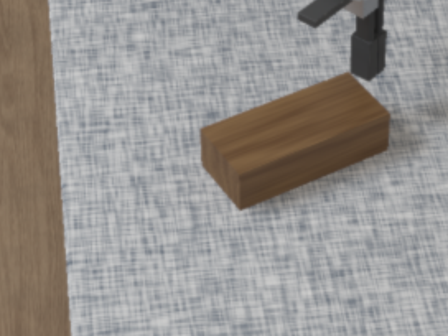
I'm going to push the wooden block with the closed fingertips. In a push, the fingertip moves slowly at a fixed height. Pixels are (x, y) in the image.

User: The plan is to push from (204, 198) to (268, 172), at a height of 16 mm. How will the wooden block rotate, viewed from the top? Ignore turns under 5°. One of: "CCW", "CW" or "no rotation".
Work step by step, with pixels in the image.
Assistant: In the image, it goes mostly right.
The center of mass is at (295, 139).
The push's line passes below the center of mass.
Pushing right, below the center of mass, turns it counterclockwise.
Answer: CCW
